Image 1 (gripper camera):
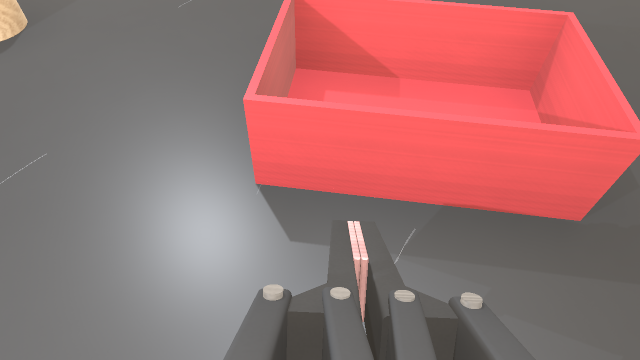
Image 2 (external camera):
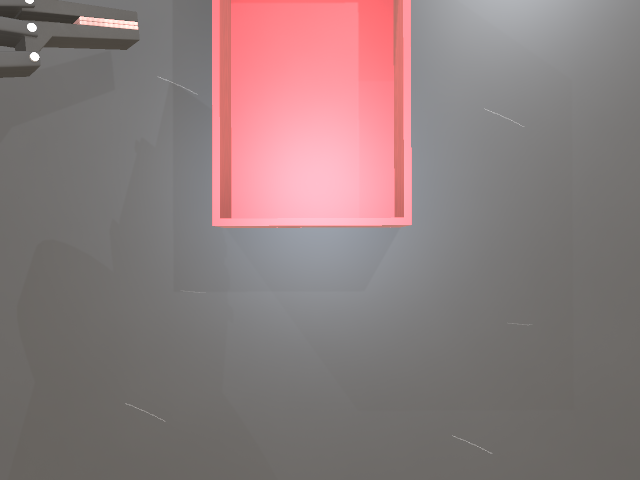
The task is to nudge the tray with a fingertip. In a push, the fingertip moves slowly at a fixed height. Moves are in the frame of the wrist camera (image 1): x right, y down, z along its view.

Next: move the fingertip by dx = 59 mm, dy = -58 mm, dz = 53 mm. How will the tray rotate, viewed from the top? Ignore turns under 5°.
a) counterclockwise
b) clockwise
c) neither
a

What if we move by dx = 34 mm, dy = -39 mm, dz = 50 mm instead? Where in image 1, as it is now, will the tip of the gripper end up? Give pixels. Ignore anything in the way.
(411, 152)

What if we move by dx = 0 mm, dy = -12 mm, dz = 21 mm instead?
(347, 210)
